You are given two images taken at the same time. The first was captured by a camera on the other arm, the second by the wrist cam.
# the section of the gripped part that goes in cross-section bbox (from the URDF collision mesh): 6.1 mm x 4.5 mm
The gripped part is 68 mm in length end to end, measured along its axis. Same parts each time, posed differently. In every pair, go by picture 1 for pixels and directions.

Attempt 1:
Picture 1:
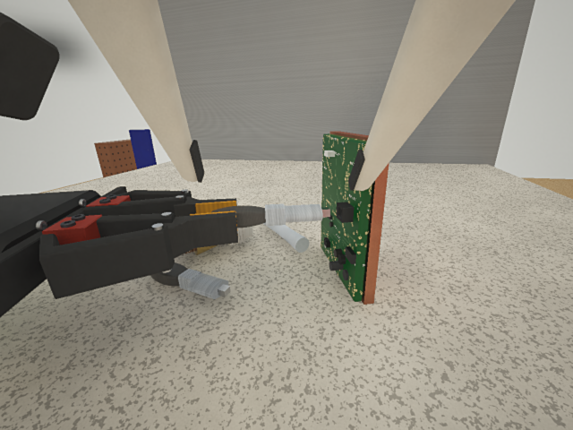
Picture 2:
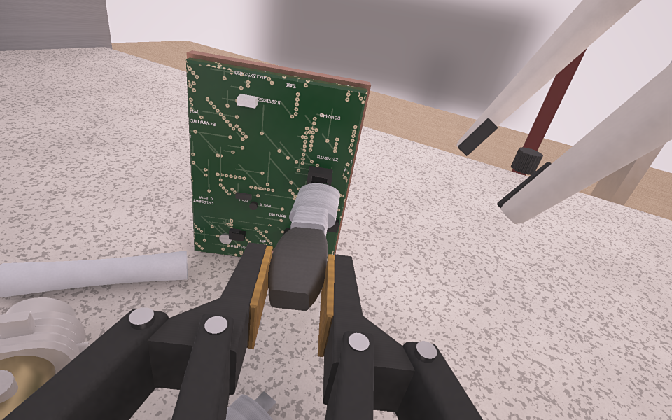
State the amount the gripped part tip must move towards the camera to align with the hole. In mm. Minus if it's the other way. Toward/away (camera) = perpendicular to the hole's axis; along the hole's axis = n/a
-1.5
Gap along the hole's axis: 6.8 mm

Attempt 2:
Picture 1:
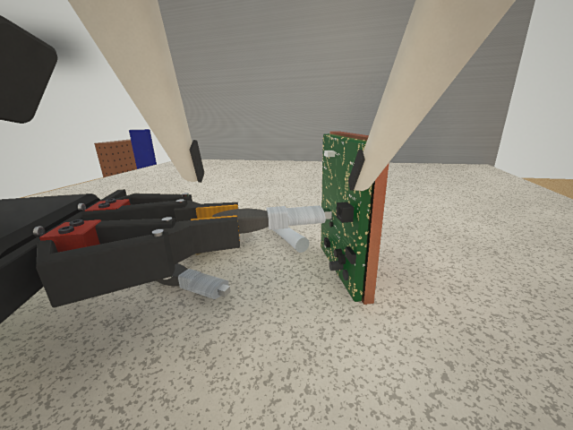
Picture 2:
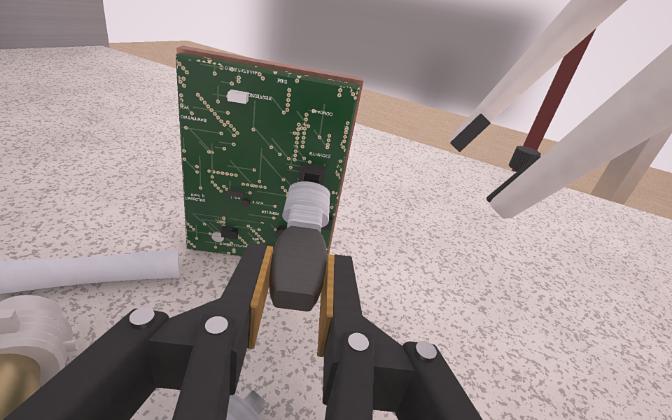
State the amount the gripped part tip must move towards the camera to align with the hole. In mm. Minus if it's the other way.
0.0
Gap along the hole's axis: 5.8 mm

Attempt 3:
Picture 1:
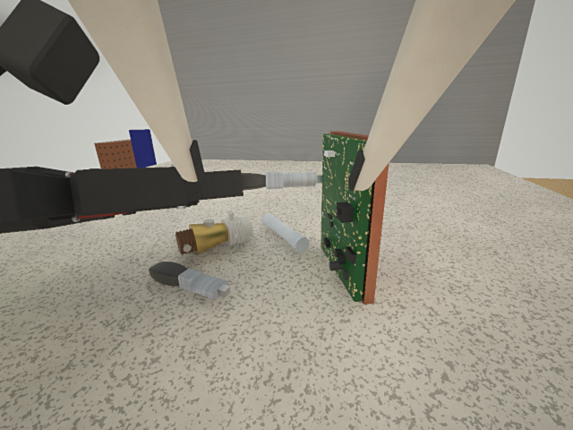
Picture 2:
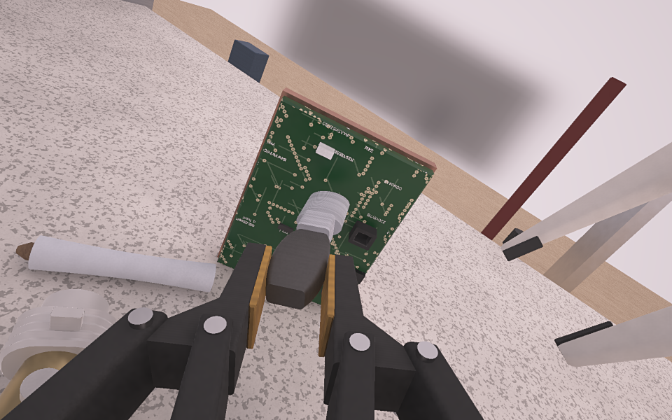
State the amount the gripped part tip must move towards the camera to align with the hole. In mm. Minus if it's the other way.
17.6
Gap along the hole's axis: 3.6 mm

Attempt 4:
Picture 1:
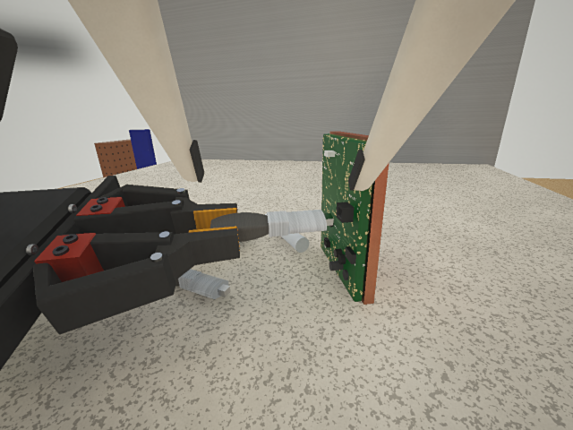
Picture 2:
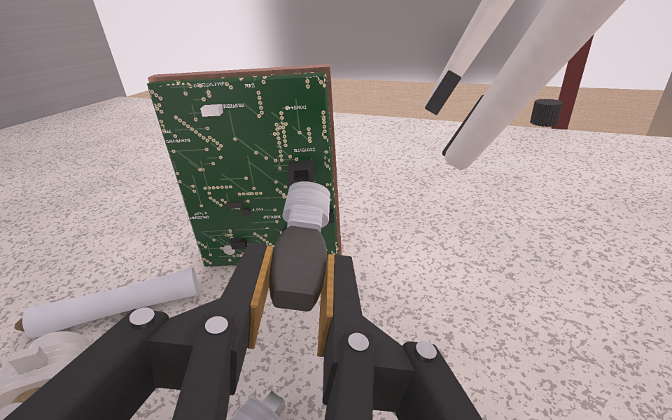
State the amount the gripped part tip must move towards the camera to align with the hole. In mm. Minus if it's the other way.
-3.6
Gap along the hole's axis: 6.2 mm

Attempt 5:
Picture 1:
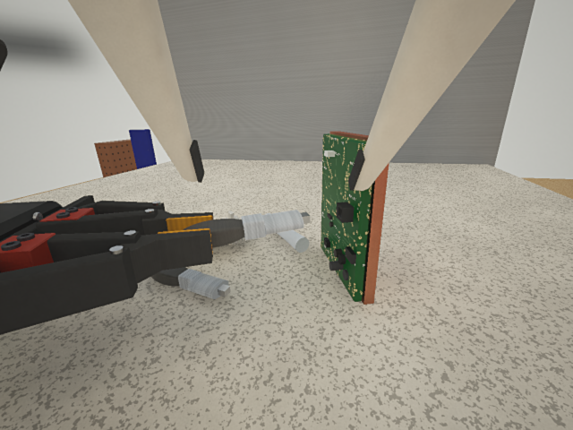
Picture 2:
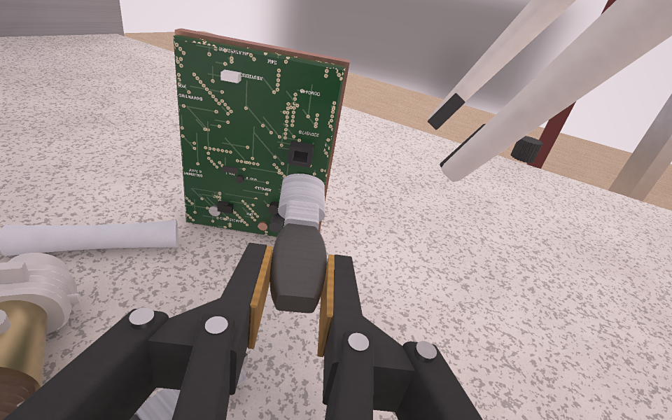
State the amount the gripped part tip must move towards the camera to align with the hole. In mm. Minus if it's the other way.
-4.2
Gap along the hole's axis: 20.1 mm

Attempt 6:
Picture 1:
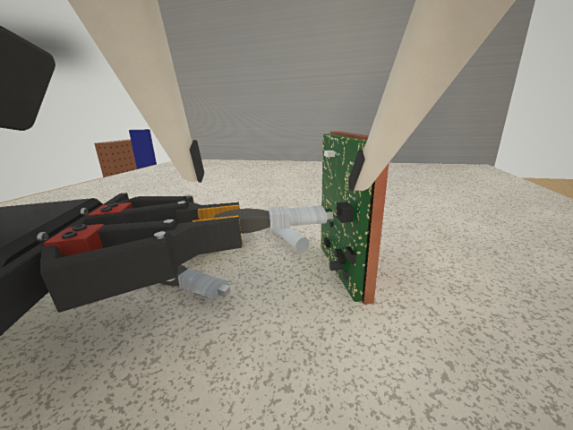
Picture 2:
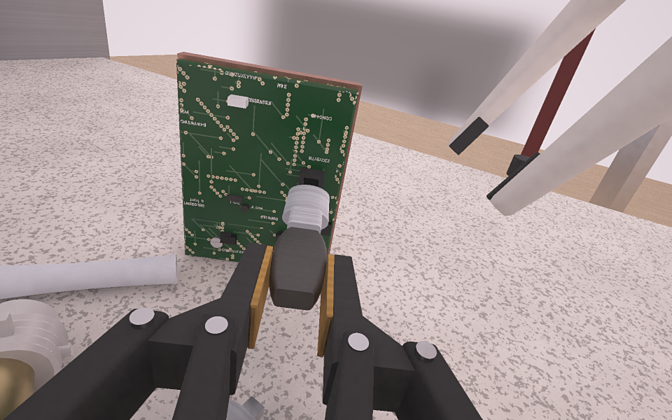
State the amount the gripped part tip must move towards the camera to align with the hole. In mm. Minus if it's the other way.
0.1
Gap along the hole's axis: 4.8 mm
